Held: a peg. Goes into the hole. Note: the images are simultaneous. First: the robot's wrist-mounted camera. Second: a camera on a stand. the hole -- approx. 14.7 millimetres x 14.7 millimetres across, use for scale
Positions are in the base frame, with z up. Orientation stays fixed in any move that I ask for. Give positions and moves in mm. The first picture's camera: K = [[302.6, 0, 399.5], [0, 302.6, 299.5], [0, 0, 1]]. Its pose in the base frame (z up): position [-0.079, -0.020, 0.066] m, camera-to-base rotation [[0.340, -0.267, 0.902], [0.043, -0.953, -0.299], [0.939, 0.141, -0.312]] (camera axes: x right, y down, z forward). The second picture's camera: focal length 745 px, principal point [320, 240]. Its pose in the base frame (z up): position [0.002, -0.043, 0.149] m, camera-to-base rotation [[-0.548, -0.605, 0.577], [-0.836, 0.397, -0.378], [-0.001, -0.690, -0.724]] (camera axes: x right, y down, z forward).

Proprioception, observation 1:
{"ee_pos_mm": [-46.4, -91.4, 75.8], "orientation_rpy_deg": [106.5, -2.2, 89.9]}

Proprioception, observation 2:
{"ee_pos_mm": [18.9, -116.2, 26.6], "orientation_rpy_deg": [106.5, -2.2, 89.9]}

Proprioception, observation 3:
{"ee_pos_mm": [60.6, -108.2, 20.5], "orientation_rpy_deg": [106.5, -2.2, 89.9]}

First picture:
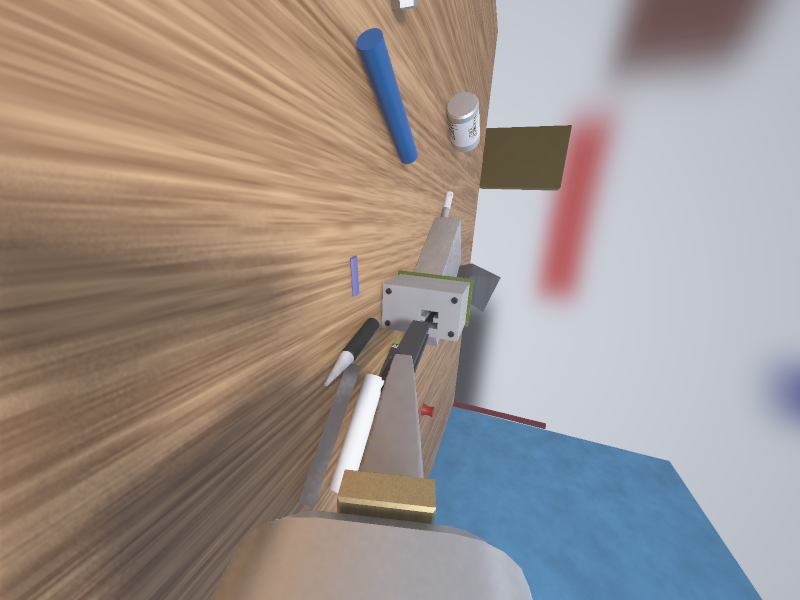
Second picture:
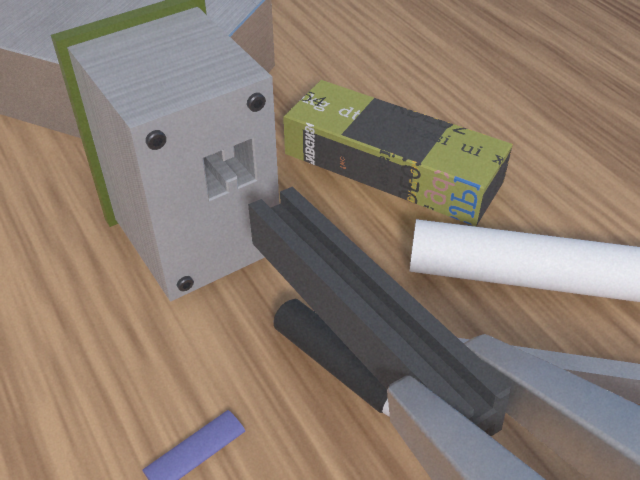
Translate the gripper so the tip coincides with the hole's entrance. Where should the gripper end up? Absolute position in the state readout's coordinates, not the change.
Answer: [81.1, -107.6, 21.0]
